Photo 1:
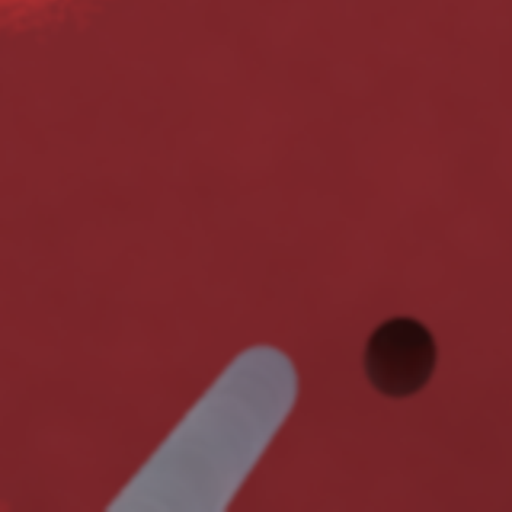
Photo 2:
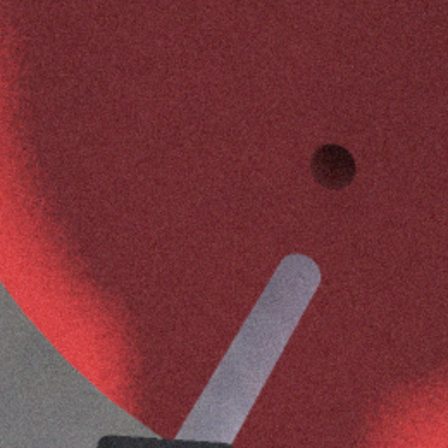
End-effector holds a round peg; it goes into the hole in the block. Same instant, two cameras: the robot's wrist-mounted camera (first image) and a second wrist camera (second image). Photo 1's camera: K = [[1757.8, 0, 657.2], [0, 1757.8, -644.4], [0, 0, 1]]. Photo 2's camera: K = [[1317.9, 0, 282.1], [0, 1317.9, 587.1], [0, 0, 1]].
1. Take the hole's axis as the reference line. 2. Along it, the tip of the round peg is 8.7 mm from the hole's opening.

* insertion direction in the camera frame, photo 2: [0.29, -0.62, 0.73]
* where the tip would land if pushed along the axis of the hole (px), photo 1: (277, 353)
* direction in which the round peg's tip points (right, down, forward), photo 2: [0.30, -0.67, 0.68]
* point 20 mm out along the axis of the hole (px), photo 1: (378, 444)
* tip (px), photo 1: (260, 387)
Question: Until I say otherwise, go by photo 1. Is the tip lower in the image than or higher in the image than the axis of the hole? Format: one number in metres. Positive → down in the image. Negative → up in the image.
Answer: -0.0004
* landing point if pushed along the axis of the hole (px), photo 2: (321, 238)
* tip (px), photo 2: (299, 273)
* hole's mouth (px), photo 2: (332, 167)
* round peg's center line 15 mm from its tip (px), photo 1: (205, 459)
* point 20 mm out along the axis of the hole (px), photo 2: (277, 249)
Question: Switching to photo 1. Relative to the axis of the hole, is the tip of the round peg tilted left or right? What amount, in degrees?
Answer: 4° right
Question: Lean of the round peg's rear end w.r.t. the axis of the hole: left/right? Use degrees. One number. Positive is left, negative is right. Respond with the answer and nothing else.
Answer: 4
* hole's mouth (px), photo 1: (400, 357)
